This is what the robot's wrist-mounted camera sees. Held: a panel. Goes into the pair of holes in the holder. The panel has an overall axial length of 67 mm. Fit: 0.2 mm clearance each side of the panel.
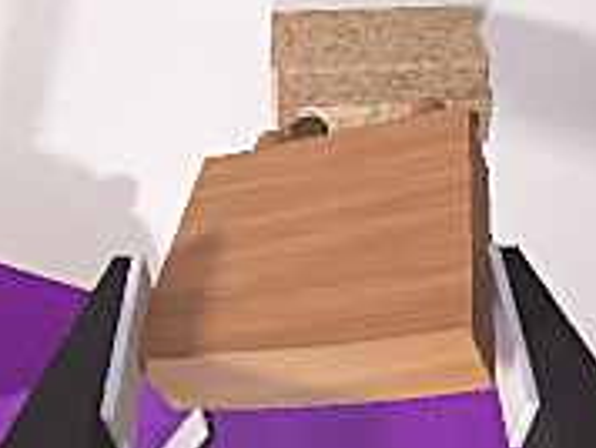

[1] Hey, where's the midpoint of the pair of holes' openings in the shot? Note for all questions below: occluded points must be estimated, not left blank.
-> (386, 127)
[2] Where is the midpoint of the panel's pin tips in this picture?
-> (349, 127)
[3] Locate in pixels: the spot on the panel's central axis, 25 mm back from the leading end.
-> (336, 204)
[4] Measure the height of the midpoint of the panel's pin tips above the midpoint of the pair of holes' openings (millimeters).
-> 5.9
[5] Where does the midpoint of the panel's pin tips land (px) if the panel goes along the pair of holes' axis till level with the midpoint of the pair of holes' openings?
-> (347, 111)
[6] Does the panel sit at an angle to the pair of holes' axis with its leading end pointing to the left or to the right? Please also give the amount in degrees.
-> 10 degrees right
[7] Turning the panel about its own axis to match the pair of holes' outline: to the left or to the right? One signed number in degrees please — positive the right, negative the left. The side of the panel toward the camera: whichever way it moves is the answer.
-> 20
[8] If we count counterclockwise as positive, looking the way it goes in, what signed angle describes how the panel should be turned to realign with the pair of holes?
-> -20°
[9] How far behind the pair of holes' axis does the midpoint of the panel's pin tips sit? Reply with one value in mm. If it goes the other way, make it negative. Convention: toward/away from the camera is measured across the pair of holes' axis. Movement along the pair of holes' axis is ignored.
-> -6.6
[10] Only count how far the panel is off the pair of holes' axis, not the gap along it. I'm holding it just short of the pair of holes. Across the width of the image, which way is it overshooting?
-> To the left.
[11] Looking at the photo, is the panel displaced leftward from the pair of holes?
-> Yes
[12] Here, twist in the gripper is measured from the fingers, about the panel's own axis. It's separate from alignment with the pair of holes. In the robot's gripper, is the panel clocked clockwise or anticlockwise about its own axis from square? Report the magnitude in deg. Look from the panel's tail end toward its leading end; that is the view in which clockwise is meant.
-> 20 degrees anticlockwise
